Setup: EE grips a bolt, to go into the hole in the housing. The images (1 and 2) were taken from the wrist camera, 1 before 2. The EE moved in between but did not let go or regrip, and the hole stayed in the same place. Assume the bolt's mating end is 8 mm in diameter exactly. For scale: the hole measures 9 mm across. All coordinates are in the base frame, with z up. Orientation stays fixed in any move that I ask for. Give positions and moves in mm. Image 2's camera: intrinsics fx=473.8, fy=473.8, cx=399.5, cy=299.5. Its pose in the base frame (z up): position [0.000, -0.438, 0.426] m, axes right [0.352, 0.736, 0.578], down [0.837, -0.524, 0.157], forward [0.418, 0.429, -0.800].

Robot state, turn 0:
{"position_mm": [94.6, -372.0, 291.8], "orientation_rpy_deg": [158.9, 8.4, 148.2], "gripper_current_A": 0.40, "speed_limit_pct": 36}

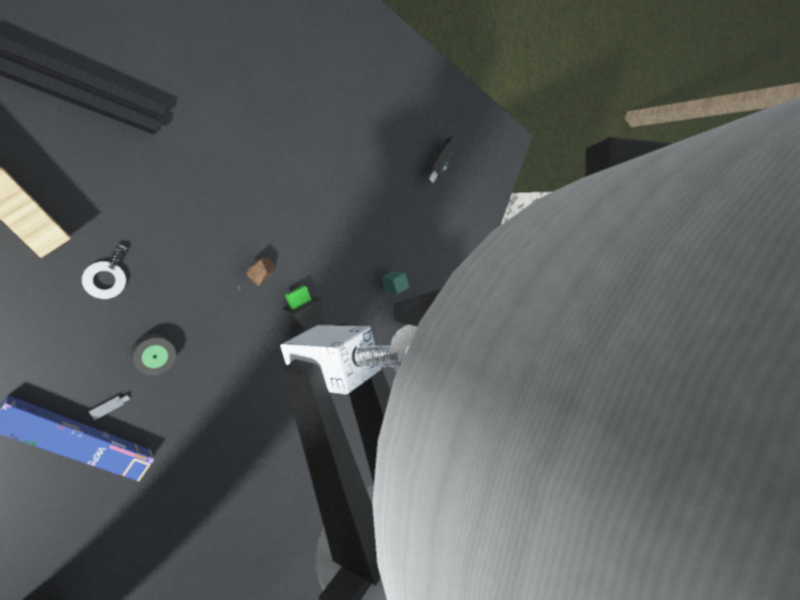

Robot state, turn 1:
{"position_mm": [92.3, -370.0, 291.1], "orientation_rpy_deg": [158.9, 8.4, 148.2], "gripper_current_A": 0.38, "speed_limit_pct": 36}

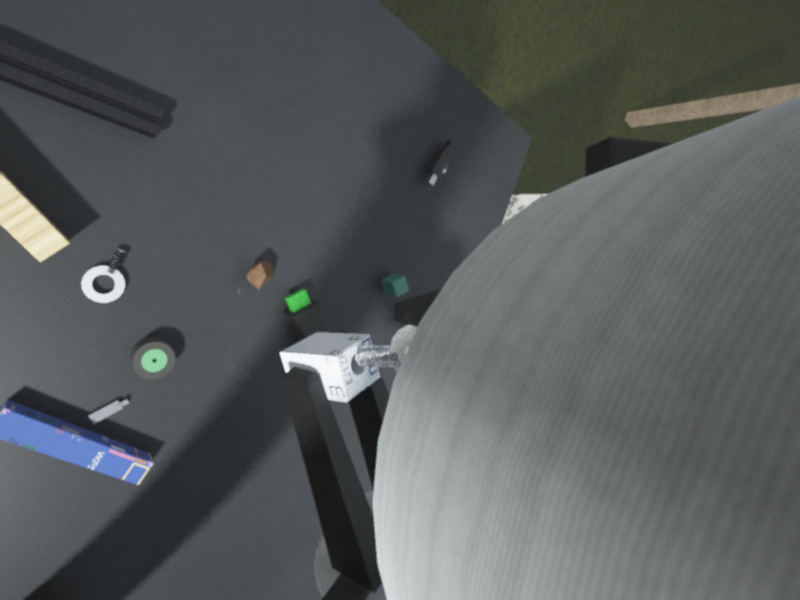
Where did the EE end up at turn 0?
[94.6, -372.0, 291.8]

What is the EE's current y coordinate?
-370.0 mm

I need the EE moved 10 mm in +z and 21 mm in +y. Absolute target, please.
[92.3, -349.0, 301.1]

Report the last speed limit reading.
36%
